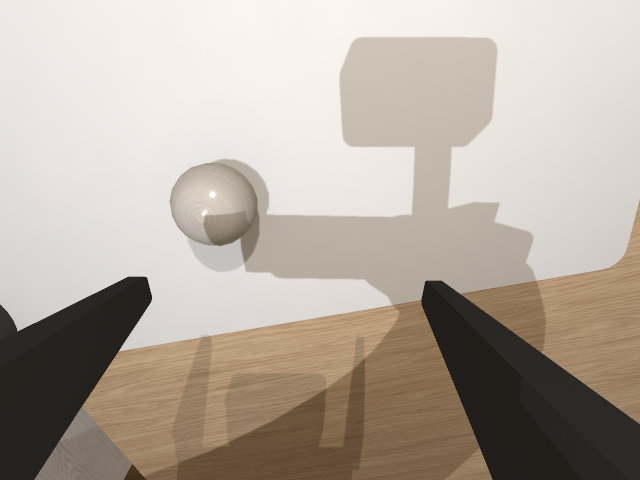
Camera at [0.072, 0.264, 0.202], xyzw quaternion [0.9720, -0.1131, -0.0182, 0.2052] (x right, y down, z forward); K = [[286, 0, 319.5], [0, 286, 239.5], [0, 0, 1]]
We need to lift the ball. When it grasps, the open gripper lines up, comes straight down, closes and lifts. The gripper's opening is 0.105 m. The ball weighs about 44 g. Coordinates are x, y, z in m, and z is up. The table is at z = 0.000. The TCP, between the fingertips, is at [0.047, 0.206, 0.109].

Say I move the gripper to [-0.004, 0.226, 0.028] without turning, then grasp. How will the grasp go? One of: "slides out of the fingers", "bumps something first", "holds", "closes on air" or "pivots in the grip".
holds
